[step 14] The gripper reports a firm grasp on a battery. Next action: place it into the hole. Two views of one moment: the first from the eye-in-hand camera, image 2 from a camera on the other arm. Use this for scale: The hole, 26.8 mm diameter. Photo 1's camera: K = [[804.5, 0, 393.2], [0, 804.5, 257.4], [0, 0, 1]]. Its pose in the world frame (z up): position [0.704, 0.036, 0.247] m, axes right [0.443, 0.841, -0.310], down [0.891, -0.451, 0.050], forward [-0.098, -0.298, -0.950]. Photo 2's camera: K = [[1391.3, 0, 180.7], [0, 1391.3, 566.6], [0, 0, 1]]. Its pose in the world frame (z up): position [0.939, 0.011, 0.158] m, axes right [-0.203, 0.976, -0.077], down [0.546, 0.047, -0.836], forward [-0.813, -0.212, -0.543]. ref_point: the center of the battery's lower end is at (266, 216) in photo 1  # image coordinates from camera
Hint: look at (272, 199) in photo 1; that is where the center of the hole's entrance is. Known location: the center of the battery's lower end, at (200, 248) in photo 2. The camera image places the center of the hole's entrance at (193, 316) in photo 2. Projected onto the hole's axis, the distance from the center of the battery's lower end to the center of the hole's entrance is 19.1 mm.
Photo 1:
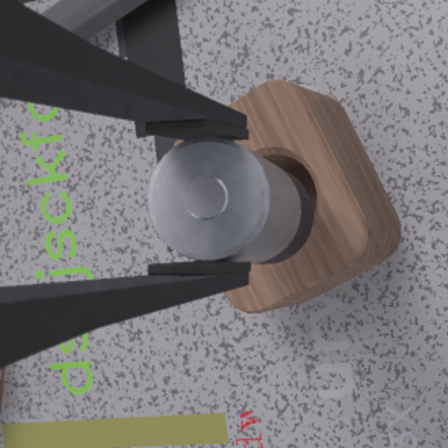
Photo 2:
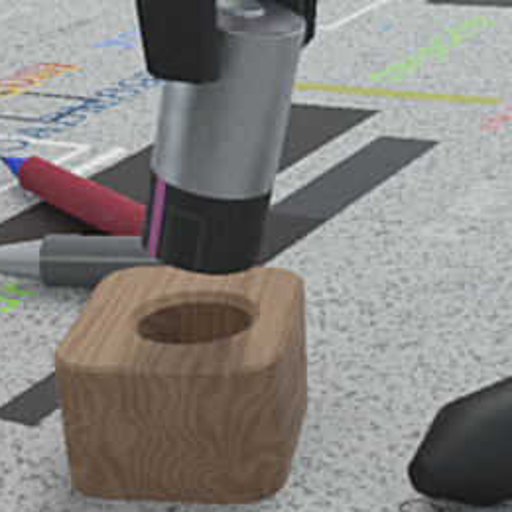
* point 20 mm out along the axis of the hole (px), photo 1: (238, 198)
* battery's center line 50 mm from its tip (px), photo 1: (207, 198)
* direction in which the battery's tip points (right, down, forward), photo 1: [0.08, 0.02, 1.00]
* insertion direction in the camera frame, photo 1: [0.31, -0.05, 0.95]
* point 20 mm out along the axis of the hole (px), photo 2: (186, 231)
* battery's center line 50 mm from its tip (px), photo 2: (240, 11)
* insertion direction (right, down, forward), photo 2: [0.08, 0.84, 0.54]
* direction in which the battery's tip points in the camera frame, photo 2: [-0.15, 0.78, 0.61]
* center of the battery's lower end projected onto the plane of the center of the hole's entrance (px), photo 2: (206, 330)
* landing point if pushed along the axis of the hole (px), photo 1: (296, 215)

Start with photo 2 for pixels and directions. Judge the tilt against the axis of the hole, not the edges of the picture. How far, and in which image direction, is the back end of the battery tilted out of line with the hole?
13° to the right

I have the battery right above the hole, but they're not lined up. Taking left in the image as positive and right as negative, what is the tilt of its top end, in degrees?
-13°

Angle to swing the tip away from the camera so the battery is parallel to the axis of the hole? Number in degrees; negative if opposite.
-5

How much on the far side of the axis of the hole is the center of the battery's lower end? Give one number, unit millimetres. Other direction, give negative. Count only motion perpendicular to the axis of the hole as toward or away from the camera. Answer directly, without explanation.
-9

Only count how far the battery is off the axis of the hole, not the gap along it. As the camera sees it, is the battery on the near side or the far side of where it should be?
the near side

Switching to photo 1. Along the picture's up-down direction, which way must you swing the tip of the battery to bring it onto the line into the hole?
Upward

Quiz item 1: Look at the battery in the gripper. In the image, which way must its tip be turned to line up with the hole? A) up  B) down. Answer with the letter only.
A

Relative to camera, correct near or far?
Far
